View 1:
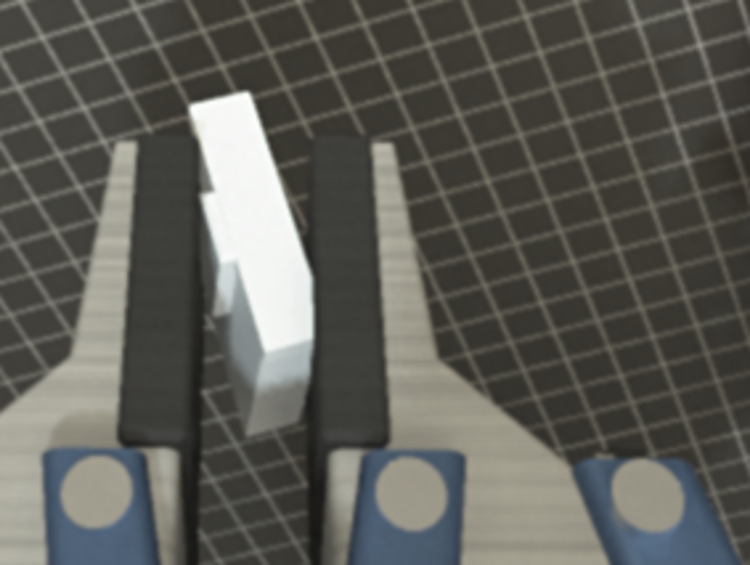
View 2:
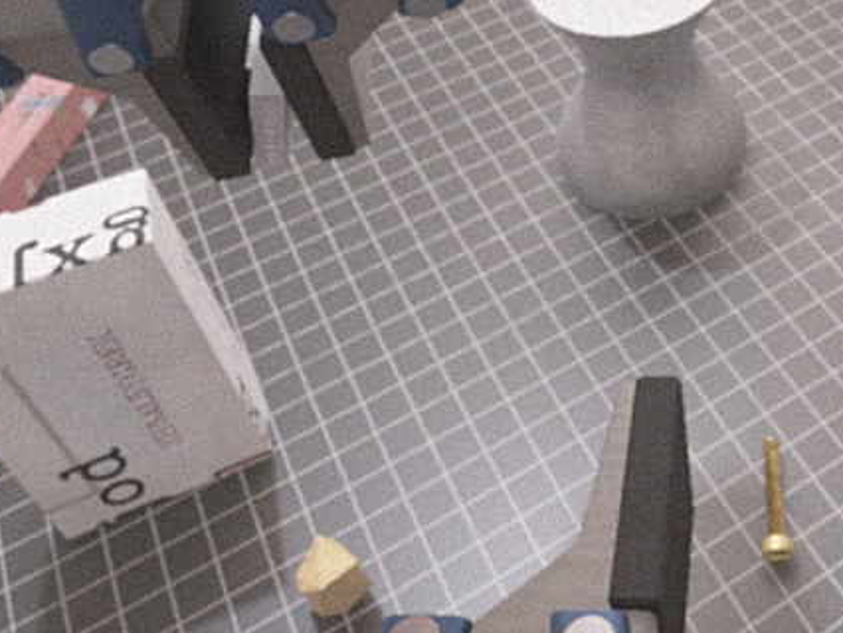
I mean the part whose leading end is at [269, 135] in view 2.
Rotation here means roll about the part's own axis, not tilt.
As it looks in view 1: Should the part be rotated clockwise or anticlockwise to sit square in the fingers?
Clockwise
